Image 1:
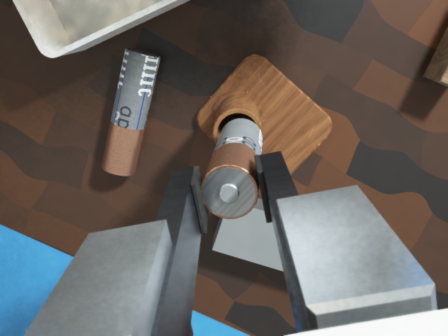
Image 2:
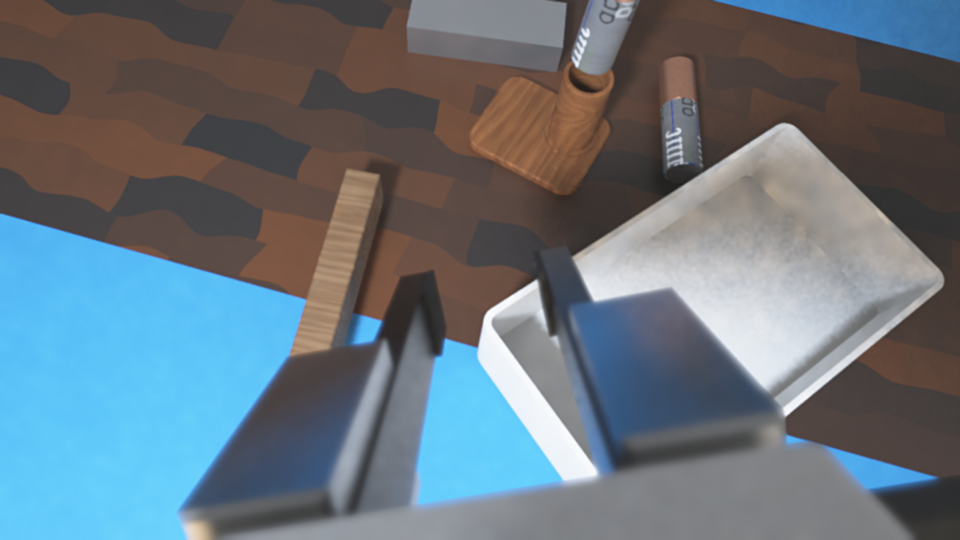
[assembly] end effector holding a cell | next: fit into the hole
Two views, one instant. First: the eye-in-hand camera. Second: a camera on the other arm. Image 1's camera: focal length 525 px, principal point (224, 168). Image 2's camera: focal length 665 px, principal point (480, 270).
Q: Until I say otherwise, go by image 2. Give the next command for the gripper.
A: Swing the cell's tail end 2.4 deg to the left and 3.4 deg toward the viewer, pivoting on its tip. Move the cell 1.1 mm to the right and 1.0 mm away from the viewer. Then guide it straight in.
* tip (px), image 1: (241, 138)
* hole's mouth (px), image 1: (237, 133)
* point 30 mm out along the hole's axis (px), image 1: (237, 150)
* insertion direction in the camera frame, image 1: [0.02, -0.28, 0.96]
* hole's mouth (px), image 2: (589, 76)
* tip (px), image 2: (592, 58)
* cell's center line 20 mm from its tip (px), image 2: (605, 22)
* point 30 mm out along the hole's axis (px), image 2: (605, 26)
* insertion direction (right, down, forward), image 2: [-0.06, 0.39, 0.92]
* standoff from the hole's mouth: 11.8 mm
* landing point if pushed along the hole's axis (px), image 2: (586, 77)
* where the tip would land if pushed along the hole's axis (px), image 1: (241, 132)
